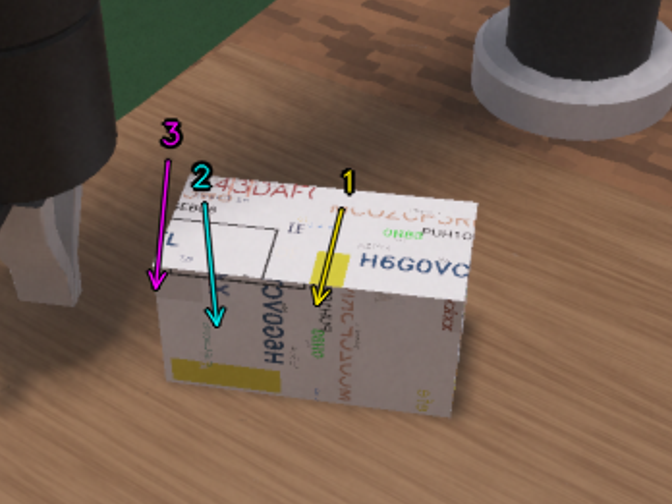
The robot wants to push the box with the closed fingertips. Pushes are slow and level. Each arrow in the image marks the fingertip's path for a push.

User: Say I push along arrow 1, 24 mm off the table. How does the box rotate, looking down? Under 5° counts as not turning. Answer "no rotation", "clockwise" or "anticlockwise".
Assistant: no rotation
